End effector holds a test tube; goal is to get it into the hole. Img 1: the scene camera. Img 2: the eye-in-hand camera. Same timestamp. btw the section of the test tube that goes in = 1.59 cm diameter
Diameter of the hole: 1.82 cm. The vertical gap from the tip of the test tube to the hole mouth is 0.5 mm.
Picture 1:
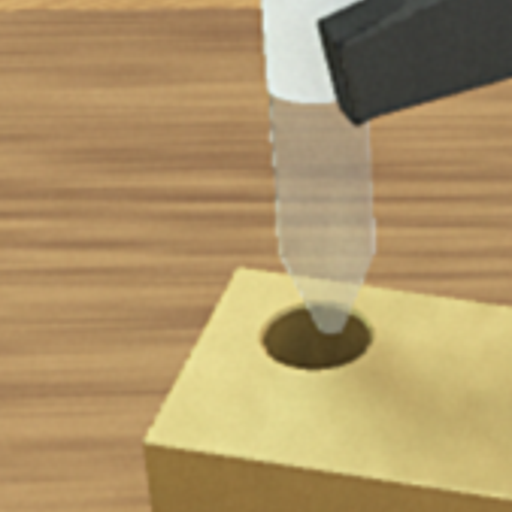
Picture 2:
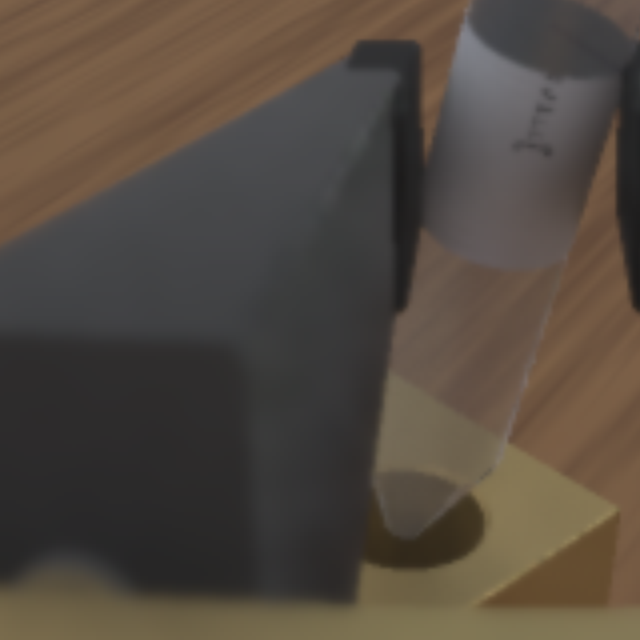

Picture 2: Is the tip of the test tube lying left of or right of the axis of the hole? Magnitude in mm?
0 mm
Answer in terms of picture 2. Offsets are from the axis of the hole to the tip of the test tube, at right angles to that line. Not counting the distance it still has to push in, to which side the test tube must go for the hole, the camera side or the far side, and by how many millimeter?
To the far side, 3 mm.
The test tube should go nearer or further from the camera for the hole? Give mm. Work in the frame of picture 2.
Further, 3 mm.
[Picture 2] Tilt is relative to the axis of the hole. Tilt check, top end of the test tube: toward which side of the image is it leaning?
Right
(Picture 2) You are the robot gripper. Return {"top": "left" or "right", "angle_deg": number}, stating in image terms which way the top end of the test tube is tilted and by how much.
{"top": "right", "angle_deg": 10}
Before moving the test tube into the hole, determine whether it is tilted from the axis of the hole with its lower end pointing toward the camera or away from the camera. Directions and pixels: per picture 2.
Away
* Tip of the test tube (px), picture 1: (331, 328)
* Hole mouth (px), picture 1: (316, 335)
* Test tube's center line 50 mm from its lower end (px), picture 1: (316, 46)
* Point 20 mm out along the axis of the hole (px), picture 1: (310, 238)
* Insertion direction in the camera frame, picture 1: [-0.04, 0.75, 0.66]
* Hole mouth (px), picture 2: (405, 514)
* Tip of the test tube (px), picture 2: (403, 525)
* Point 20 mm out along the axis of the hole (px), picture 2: (412, 371)
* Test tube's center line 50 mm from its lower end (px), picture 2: (510, 165)
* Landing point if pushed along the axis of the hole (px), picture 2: (403, 529)
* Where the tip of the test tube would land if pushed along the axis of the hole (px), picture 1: (331, 330)
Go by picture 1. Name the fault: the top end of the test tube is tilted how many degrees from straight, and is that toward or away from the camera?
11 degrees away from the camera
